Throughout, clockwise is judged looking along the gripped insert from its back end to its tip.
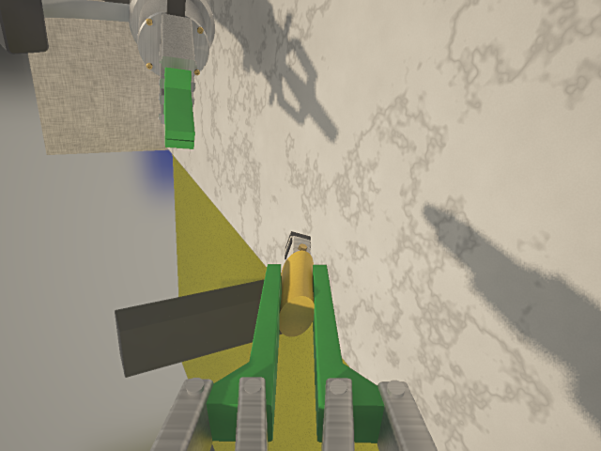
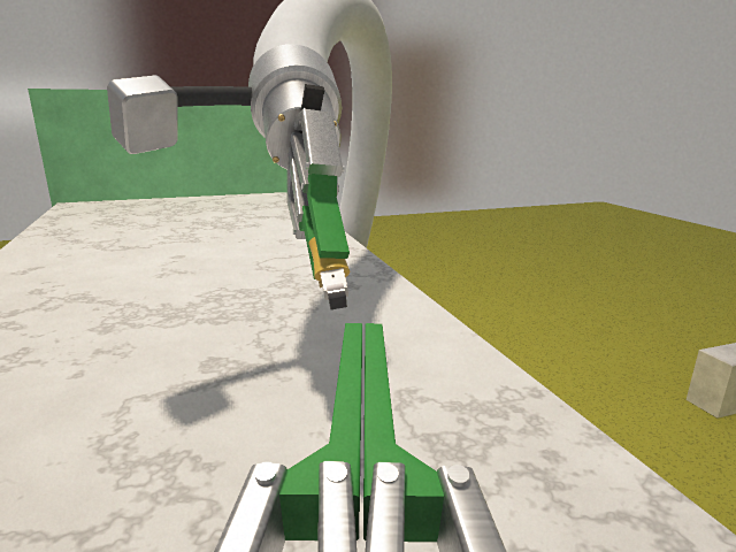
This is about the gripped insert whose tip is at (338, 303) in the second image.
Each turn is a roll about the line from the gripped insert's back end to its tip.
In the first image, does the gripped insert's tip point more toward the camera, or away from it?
away
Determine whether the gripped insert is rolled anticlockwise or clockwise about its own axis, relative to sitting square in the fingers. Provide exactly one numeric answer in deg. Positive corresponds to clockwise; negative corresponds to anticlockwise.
17
